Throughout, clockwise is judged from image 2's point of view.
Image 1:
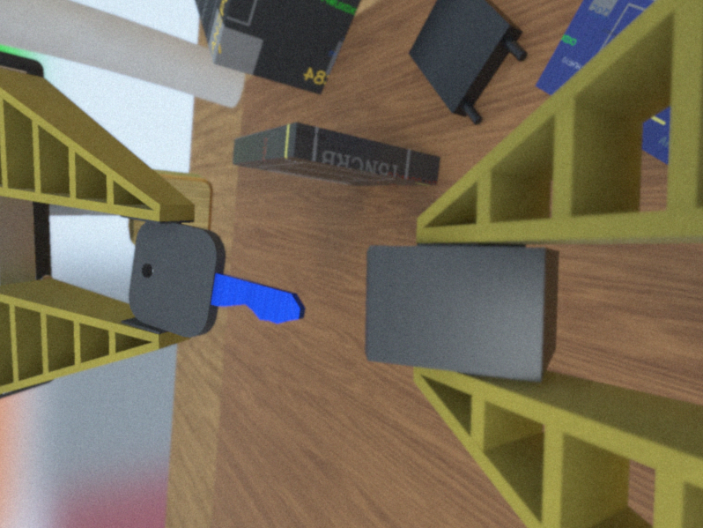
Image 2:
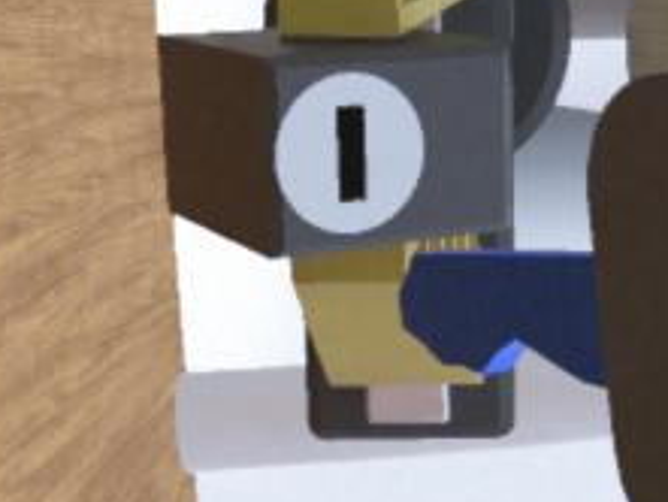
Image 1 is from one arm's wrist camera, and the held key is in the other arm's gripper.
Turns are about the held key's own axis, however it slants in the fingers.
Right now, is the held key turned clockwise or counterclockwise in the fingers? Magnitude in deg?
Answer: Counterclockwise, 7 deg
